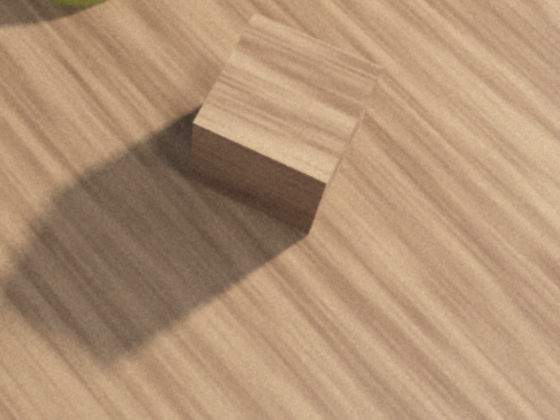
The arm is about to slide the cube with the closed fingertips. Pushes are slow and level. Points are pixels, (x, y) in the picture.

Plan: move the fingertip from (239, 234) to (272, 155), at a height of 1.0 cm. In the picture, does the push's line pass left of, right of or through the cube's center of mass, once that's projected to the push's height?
Through it

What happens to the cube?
It slides along with almost no turn.
